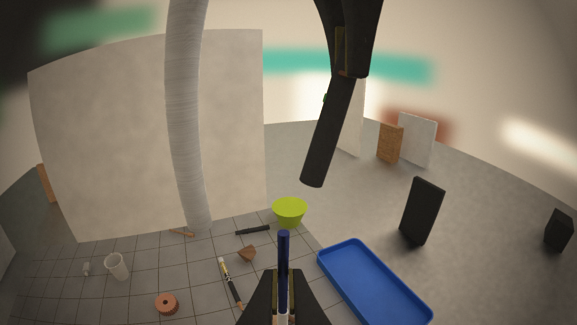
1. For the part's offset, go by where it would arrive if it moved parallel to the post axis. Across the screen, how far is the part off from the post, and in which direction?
10.8 mm to the right

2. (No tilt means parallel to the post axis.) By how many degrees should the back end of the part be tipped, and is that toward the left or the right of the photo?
15.0°, toward the left.

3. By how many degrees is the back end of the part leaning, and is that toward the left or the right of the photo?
15.0°, toward the right.

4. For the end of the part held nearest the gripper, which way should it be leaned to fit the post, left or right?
left

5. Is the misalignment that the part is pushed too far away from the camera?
Yes

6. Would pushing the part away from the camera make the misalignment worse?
Yes

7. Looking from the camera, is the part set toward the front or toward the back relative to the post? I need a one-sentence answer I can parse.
It is set toward the back.

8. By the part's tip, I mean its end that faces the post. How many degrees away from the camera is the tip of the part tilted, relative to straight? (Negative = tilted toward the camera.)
-3.7°

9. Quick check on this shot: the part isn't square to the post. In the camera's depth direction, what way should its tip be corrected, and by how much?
Away from the camera, 3.7°
